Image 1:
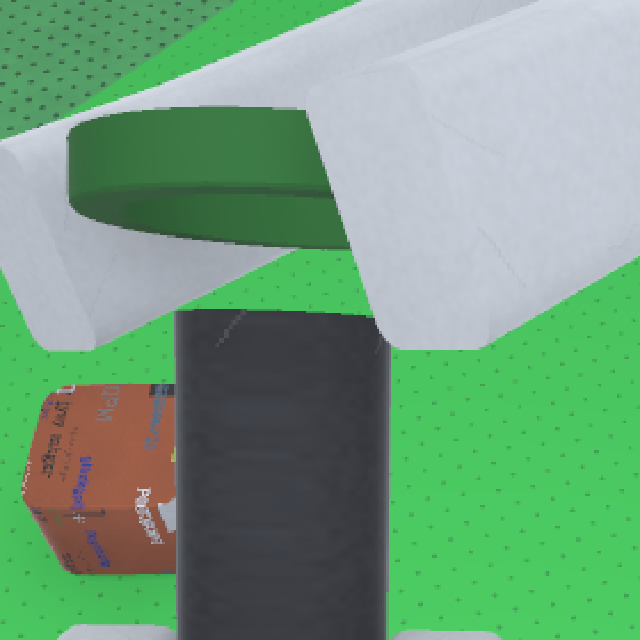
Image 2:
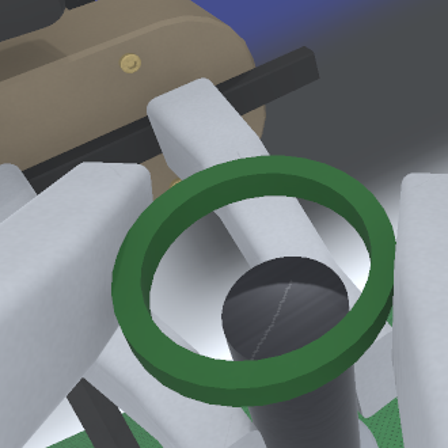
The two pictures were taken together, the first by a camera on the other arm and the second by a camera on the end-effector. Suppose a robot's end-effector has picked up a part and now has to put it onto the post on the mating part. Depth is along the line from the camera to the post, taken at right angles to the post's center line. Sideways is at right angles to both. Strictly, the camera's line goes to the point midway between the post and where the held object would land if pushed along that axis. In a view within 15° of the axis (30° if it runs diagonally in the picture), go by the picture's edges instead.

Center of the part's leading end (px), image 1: (302, 223)
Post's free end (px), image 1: (284, 316)
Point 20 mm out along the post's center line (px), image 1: (284, 52)
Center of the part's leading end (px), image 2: (263, 279)
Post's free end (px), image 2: (286, 307)
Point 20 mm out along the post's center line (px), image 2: (268, 217)
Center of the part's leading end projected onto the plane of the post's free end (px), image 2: (270, 308)
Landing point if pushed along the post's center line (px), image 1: (302, 316)

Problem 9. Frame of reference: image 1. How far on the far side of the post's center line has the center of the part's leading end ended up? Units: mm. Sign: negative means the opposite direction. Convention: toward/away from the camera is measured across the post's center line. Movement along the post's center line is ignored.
-2

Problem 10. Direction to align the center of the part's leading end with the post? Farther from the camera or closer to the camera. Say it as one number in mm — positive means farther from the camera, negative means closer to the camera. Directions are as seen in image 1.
2

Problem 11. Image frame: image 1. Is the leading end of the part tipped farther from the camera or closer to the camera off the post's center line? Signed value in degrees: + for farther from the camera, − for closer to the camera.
0

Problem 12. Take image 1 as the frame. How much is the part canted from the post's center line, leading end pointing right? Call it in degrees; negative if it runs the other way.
0
